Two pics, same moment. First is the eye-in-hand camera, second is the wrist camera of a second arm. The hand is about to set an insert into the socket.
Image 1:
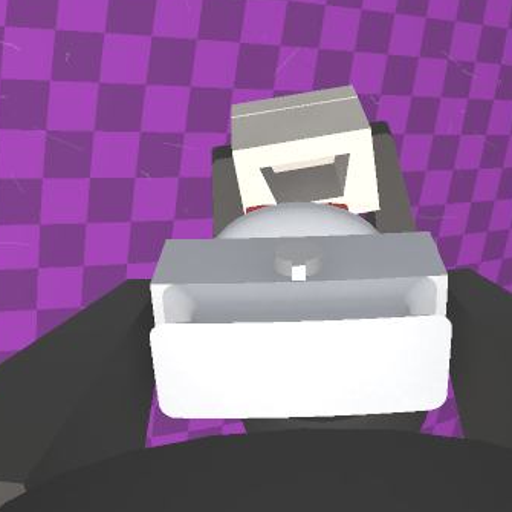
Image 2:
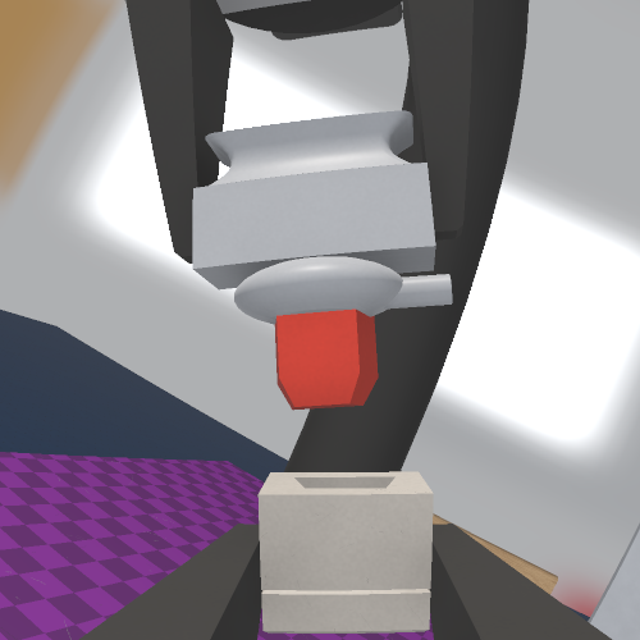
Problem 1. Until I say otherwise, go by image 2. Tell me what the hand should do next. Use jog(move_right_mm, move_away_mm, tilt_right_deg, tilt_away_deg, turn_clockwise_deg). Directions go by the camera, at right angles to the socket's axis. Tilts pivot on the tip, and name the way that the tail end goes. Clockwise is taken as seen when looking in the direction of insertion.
jog(3.7, 0.5, 3, -9, -7)
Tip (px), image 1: (297, 219)
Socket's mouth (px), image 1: (308, 181)
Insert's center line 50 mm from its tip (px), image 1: (301, 353)
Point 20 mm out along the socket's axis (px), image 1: (318, 229)
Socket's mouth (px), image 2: (345, 482)
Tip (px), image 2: (324, 406)
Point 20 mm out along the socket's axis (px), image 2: (344, 376)
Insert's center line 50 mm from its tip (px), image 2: (312, 158)
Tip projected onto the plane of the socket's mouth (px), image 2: (325, 483)
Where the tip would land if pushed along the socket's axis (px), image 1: (291, 186)
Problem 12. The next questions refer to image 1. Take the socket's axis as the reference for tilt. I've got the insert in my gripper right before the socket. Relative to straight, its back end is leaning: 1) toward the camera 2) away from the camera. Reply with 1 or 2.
1
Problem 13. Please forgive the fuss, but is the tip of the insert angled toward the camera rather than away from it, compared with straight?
No
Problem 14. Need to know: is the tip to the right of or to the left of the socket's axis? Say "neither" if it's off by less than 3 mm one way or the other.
Left
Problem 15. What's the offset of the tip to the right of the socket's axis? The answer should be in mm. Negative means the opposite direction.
-4
